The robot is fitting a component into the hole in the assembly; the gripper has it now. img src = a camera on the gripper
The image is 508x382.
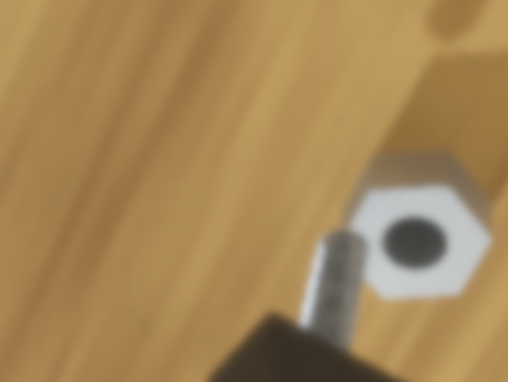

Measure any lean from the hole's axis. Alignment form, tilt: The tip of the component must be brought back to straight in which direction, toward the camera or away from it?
The tip must be brought back 9° away from the camera.
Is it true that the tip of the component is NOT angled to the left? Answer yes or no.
yes
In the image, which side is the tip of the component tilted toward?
Right
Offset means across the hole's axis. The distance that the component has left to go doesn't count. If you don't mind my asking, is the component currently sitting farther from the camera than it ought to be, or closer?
closer
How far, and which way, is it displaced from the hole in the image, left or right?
5.4 mm left
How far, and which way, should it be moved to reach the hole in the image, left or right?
5.4 mm right
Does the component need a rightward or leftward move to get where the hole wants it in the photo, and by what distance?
Rightward, 5.4 mm
